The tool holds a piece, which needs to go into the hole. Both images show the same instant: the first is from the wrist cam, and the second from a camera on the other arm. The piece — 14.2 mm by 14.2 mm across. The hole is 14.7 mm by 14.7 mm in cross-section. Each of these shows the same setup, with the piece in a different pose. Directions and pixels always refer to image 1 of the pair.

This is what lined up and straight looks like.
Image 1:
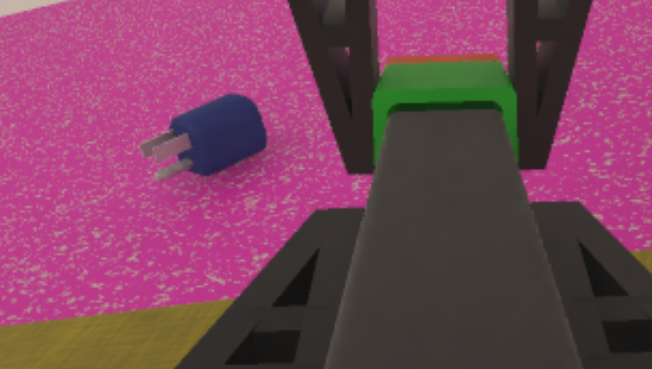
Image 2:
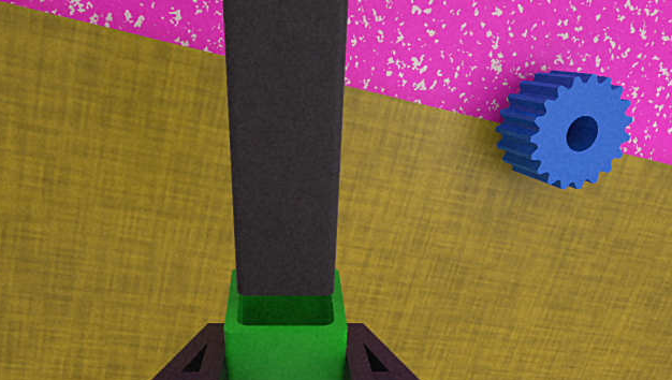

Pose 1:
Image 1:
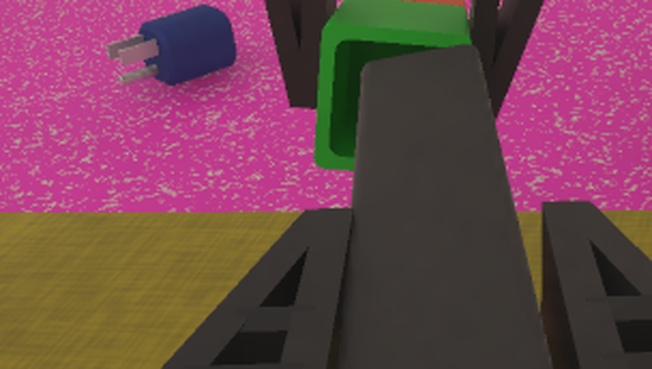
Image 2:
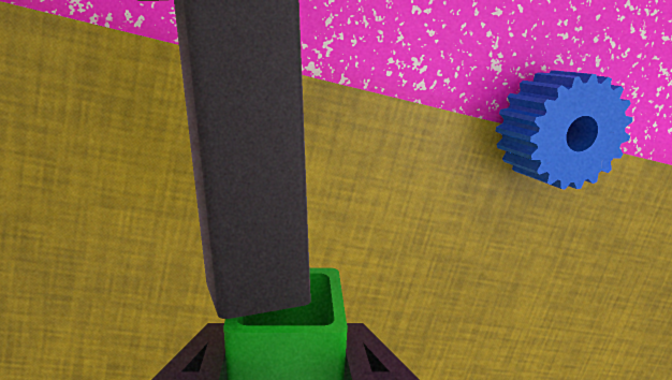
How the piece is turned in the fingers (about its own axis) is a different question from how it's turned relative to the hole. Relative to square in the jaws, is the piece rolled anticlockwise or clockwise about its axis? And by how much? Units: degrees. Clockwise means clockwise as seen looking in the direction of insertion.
9° anticlockwise
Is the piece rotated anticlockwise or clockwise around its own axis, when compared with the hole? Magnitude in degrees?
15° anticlockwise
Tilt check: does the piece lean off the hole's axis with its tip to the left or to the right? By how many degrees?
2° left
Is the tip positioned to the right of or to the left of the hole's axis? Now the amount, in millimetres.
4.5 mm right
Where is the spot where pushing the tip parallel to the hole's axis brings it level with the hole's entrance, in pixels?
(429, 105)
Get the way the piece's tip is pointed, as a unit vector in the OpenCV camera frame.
[-0.04, -0.32, 0.95]

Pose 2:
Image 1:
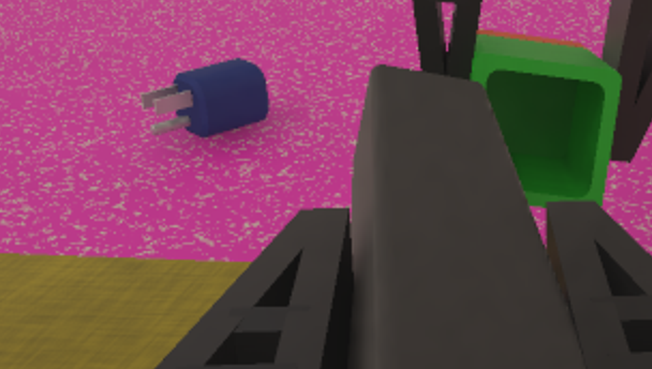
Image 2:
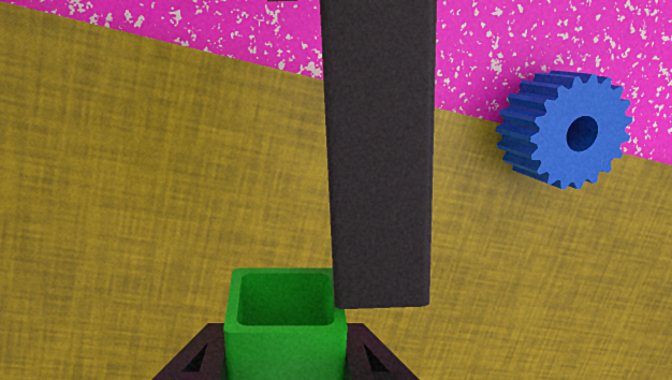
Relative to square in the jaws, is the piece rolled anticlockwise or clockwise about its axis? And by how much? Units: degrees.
13° clockwise
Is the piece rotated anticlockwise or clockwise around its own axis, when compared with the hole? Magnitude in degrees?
4° clockwise
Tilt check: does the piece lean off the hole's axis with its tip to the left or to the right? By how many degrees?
3° left
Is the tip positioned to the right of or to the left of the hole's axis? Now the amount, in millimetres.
14.8 mm left
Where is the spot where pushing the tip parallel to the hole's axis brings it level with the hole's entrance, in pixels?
(418, 126)
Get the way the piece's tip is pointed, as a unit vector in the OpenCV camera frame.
[-0.07, -0.26, 0.96]
